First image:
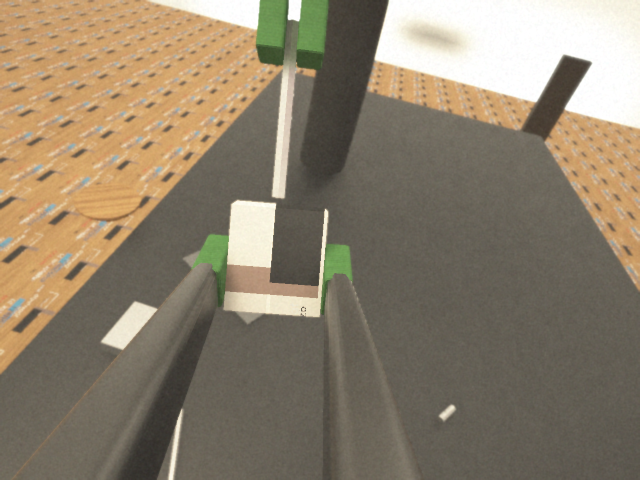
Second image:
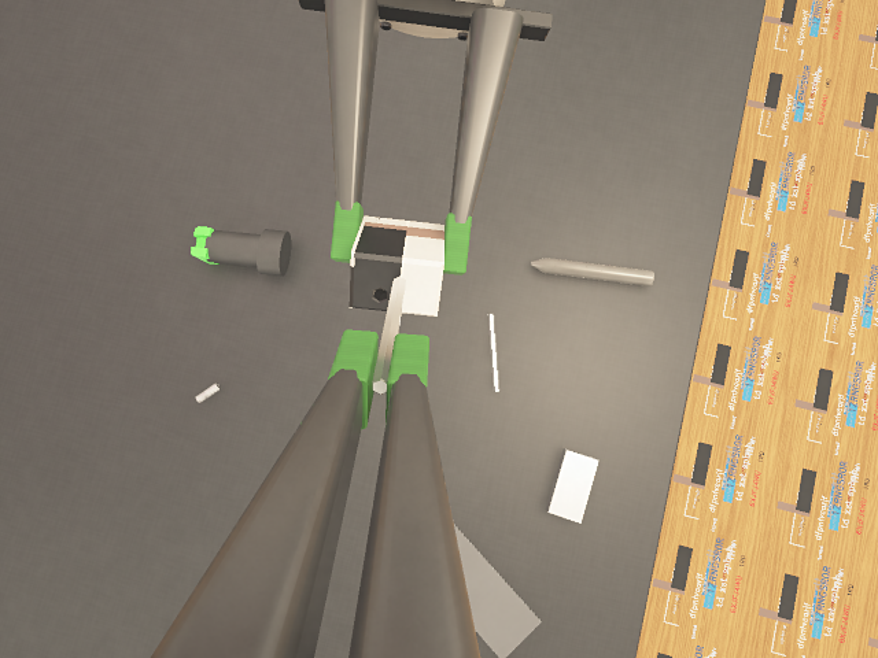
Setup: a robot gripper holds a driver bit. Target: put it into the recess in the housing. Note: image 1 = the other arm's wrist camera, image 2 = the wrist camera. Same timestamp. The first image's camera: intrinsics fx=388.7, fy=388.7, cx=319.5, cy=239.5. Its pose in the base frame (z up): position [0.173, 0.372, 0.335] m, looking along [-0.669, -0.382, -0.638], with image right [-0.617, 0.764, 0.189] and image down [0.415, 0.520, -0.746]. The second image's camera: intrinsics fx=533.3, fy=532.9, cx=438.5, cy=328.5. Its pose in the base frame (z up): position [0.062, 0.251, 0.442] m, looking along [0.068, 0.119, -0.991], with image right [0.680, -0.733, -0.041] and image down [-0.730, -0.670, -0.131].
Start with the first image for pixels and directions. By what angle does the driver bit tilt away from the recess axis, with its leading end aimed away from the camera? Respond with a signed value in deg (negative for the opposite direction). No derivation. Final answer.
2
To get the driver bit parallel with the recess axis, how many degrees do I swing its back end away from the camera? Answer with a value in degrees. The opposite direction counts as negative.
2
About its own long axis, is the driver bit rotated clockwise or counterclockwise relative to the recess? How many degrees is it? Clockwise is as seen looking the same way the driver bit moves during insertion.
counterclockwise, 2°
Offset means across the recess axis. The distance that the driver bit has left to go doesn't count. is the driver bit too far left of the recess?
yes
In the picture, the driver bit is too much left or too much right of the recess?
Too much left
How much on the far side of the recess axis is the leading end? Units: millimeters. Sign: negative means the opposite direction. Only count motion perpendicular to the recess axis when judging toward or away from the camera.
-7.4
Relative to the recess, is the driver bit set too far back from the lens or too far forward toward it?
Too far forward toward the lens, 7.4 mm.
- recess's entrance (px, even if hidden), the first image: (297, 207)
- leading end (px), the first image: (278, 197)
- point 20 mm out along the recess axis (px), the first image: (301, 157)
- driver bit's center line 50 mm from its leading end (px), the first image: (289, 62)
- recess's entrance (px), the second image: (380, 295)
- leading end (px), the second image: (399, 282)
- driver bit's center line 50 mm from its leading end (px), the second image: (386, 357)
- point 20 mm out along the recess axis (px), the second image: (374, 322)
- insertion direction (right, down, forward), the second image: [0.01, -0.53, 0.85]
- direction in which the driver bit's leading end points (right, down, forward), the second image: [0.01, -0.50, 0.86]
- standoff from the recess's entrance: 2.7 mm
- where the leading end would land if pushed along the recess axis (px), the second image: (400, 279)
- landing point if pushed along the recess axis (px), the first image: (277, 205)
